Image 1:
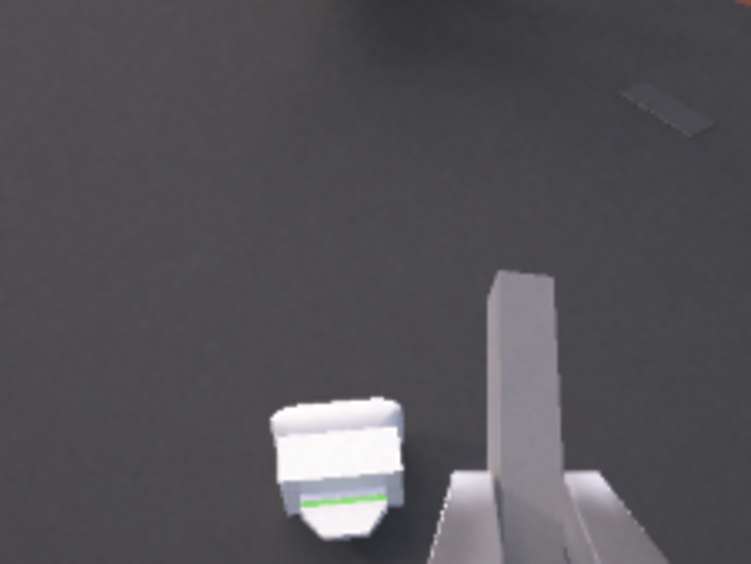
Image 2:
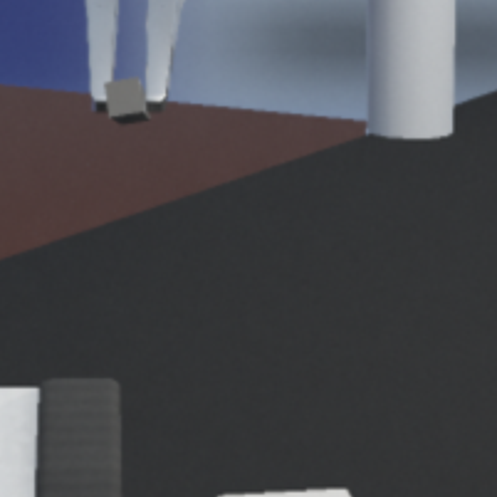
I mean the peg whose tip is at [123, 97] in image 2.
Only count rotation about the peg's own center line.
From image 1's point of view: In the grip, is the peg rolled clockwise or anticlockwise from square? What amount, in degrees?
clockwise, 10°
